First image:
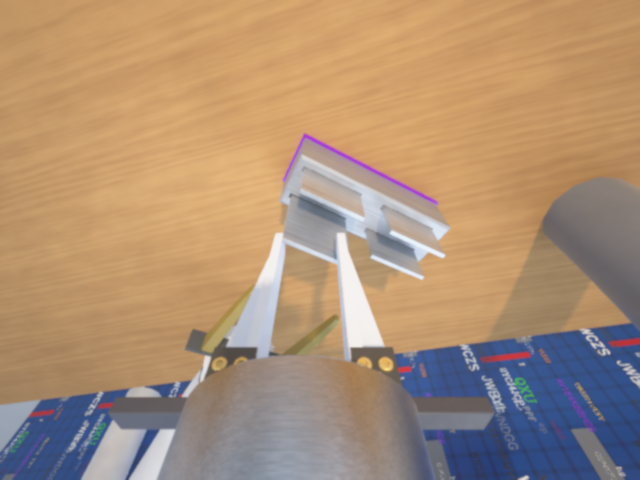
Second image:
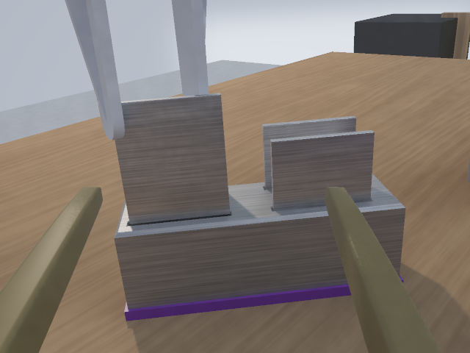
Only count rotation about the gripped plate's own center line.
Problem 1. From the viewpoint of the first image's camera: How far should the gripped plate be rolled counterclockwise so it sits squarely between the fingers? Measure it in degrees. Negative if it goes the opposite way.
27
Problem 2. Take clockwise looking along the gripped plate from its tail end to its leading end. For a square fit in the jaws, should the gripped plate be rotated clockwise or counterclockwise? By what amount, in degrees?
Counterclockwise, 27 degrees
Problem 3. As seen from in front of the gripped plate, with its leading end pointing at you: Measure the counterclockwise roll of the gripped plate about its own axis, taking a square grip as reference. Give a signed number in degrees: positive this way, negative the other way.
27
